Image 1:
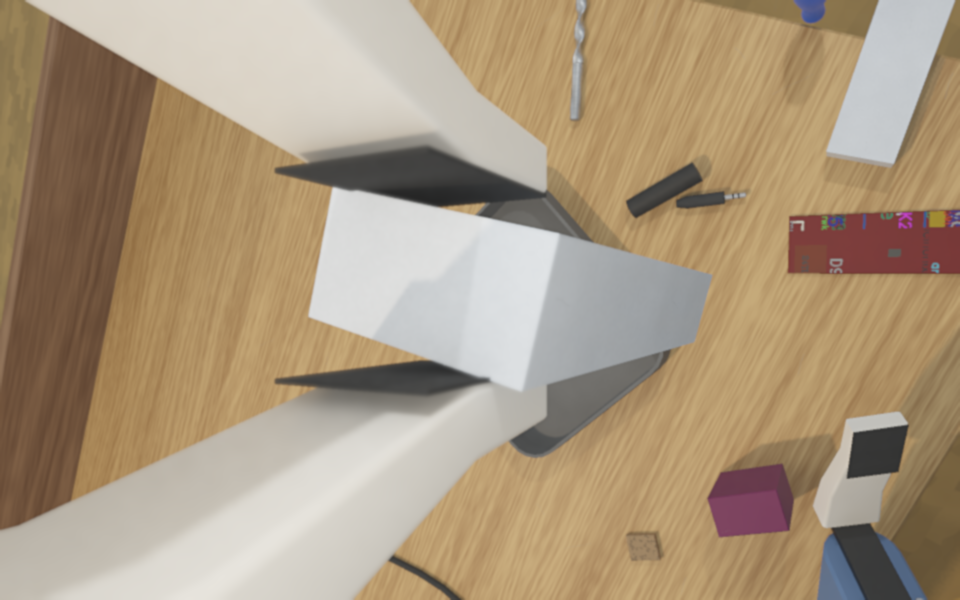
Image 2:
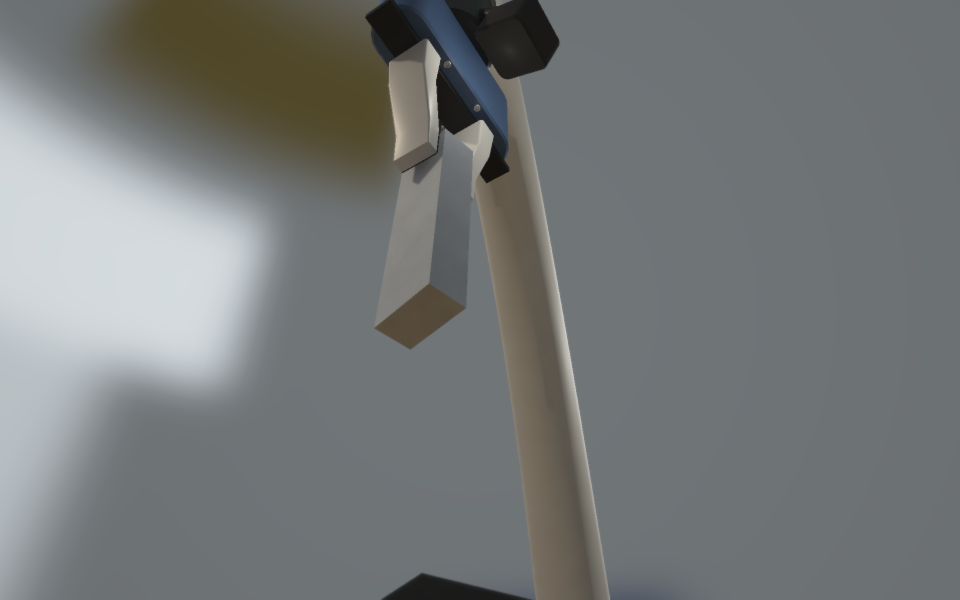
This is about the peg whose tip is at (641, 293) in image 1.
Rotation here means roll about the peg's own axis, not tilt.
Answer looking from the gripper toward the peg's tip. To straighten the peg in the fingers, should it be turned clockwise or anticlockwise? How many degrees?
14° anticlockwise
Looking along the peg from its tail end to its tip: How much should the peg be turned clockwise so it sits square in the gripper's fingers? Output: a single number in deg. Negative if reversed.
-14
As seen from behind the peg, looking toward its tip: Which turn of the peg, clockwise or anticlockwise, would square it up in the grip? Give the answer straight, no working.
anticlockwise
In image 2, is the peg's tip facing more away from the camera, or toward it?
toward
